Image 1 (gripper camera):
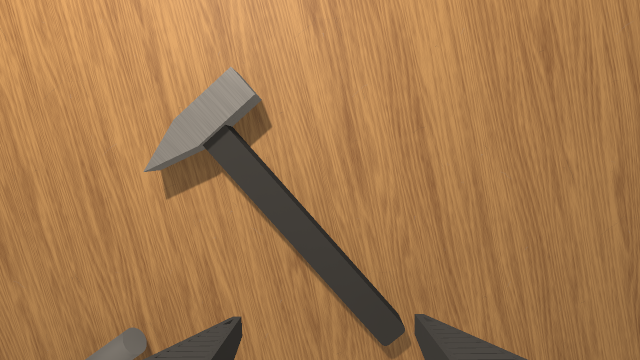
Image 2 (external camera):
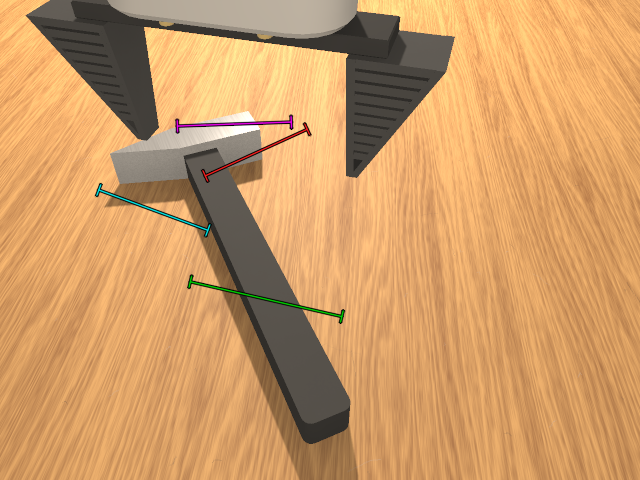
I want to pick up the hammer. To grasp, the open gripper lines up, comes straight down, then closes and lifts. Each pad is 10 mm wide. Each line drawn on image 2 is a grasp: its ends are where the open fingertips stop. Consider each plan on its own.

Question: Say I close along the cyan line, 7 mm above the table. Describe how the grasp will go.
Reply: A finger hits the hammer on the way in.

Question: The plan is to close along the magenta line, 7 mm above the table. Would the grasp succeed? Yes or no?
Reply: No
